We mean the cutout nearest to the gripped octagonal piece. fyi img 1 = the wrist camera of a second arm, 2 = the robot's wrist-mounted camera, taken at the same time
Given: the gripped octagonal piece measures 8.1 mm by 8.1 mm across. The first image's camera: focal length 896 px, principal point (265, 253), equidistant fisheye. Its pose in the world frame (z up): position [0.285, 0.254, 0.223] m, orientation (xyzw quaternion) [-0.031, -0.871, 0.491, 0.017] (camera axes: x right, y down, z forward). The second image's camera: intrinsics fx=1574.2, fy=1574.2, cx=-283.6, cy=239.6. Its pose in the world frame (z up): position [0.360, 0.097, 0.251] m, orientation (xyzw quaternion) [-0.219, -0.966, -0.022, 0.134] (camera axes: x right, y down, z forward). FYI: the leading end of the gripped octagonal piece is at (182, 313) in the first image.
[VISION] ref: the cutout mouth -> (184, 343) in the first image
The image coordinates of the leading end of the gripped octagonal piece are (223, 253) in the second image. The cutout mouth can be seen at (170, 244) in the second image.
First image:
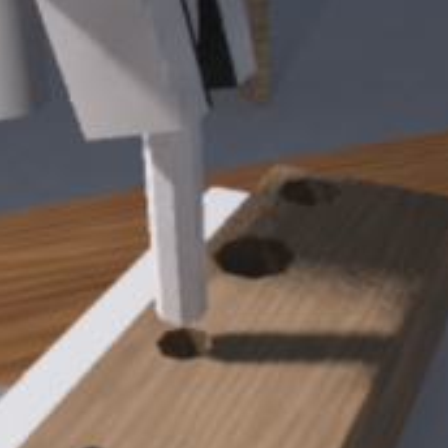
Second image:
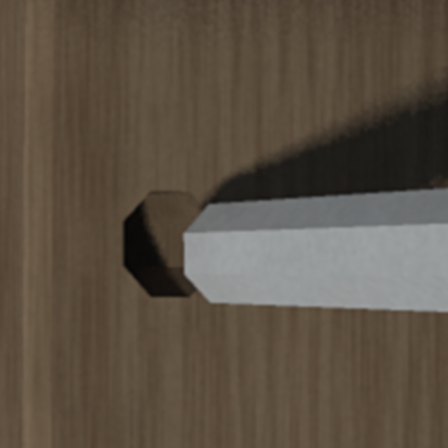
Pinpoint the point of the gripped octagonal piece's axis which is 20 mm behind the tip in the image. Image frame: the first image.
(176, 209)

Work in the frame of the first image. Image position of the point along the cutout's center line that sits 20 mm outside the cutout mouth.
(178, 245)

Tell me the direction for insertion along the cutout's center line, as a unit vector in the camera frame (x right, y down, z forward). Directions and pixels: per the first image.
[0.00, 0.86, 0.52]

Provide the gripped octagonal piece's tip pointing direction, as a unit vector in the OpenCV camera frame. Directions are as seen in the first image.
[0.00, 0.86, 0.52]

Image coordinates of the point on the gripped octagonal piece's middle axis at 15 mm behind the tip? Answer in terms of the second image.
(340, 251)

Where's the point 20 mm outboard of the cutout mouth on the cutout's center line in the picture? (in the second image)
(315, 240)

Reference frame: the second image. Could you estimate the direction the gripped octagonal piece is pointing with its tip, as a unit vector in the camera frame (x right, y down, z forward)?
[-0.27, 0.02, 0.96]

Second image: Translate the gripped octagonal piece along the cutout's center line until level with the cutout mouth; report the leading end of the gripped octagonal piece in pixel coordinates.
(175, 253)

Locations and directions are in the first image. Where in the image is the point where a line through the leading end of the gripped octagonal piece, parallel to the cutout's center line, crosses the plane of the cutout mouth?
(184, 346)

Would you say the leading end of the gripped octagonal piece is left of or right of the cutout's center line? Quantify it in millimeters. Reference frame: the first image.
0.0 mm

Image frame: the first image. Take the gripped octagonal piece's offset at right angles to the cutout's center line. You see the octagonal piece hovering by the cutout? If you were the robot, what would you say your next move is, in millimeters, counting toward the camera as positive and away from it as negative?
-1.0 mm

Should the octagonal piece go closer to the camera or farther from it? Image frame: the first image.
Farther

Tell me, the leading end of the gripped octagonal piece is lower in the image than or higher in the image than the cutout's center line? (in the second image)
lower

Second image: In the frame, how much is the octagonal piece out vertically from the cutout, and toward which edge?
0.9 mm, toward the bottom edge
